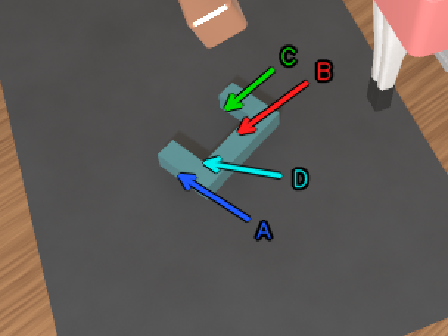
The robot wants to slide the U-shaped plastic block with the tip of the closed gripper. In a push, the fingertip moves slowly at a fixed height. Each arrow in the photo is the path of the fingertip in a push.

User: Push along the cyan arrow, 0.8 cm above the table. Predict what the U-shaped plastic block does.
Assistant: It slides, and turns clockwise by about 25° (seen from above).

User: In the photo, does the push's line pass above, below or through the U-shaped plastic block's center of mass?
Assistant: Below it

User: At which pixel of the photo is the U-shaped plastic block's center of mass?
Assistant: [225, 142]

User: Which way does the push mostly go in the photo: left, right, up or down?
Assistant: left

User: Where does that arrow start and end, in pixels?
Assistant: From [279, 175] to [206, 162]
